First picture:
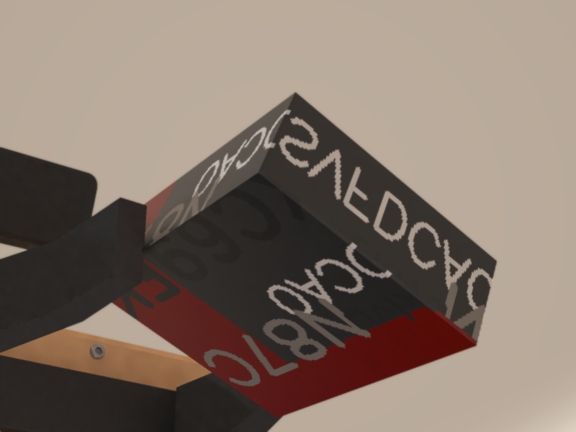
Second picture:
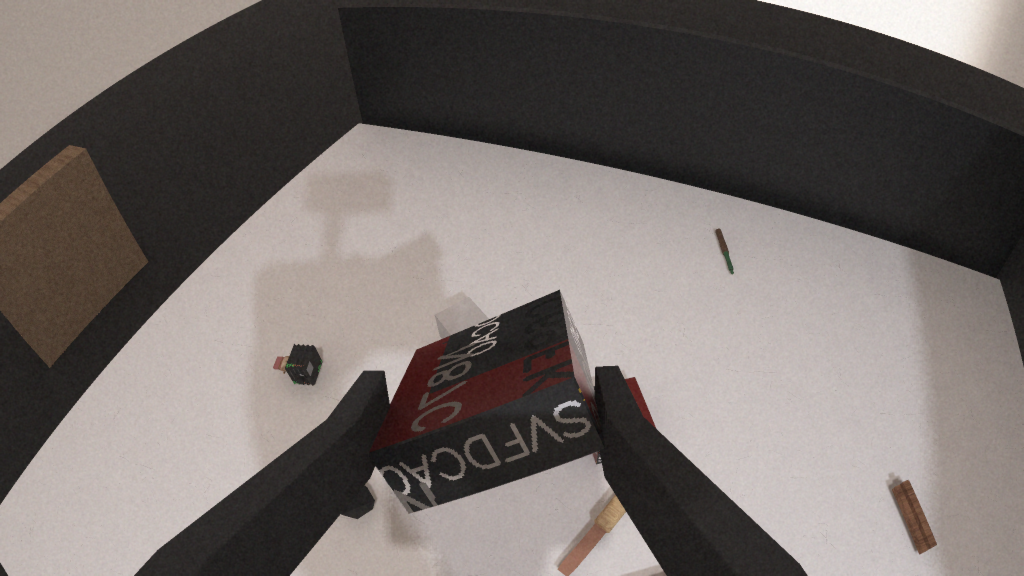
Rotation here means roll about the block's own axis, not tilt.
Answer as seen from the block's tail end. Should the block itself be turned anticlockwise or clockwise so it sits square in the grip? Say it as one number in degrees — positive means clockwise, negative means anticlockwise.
22

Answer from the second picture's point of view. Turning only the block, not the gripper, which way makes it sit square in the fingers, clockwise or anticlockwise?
Clockwise

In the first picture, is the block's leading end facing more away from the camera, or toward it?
Toward

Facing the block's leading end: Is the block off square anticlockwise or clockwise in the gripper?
Clockwise
